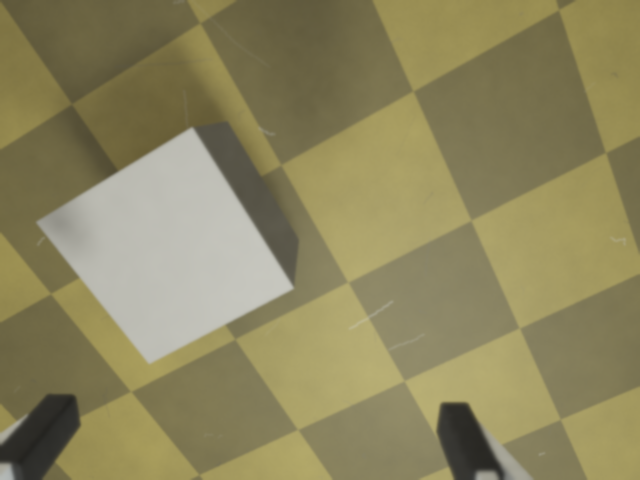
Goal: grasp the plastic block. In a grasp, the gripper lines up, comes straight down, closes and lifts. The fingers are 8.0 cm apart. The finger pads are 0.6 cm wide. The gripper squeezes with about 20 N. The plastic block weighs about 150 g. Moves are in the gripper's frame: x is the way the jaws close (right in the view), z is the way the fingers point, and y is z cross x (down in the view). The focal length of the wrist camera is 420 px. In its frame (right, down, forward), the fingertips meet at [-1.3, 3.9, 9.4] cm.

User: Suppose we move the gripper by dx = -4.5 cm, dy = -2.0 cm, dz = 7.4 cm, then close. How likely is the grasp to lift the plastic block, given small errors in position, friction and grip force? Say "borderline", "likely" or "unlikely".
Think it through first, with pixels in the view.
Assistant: Open fingertips: [55, 226] and [271, 232]
Their height above the table: 2.1 cm
Way in: a finger hits the plastic block at [264, 271].
Answer: unlikely

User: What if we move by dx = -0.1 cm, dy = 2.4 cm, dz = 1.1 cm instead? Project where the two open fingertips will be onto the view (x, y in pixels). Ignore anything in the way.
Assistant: [111, 455] and [411, 460]

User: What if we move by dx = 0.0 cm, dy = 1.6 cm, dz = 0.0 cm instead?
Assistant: [89, 466] and [429, 471]
